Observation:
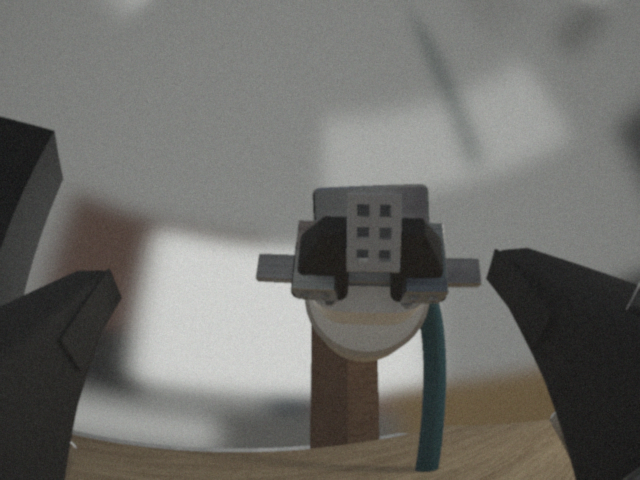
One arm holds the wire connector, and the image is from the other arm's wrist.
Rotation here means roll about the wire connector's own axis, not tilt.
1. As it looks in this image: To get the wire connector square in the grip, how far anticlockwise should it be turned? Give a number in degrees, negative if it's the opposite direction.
0
